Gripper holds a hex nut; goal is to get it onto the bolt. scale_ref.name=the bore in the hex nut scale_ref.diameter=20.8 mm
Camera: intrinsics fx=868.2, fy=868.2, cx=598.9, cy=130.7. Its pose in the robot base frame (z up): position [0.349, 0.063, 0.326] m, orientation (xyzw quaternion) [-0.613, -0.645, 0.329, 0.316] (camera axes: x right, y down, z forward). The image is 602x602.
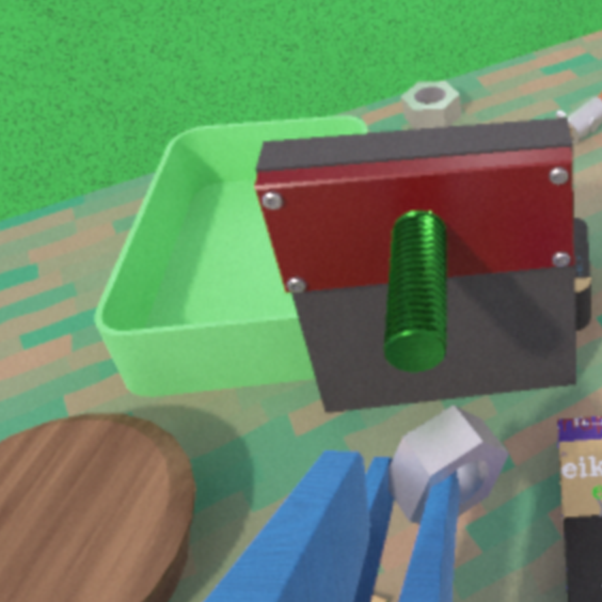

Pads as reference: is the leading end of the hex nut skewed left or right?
left

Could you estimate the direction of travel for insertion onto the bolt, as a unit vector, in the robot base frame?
[-0.98, -0.19, 0.00]

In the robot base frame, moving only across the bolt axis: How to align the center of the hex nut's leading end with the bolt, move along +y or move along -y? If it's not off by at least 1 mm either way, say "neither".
-y

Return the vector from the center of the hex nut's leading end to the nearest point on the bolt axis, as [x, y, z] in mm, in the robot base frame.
[0.3, -1.8, 36.3]

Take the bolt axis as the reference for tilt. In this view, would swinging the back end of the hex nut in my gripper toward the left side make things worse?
No

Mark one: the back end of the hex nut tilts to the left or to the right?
right

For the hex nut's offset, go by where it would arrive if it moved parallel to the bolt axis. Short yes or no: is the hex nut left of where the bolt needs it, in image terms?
No

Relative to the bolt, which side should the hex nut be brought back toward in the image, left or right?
Left

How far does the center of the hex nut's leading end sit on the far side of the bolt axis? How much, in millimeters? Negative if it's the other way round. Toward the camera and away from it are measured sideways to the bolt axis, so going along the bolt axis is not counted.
35.8

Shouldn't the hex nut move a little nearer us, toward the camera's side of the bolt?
Yes

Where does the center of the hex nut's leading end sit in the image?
(433, 448)

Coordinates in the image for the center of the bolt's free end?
(415, 353)

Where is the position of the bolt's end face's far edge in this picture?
(415, 372)

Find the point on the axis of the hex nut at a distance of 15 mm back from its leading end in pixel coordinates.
(457, 481)

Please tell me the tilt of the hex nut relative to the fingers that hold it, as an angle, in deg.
43°

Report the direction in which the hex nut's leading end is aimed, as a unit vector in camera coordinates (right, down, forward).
[-0.63, -0.49, 0.60]

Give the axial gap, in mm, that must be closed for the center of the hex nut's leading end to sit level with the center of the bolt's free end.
9.5 mm

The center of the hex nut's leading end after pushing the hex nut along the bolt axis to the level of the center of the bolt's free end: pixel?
(433, 423)

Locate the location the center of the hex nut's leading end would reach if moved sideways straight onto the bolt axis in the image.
(414, 377)
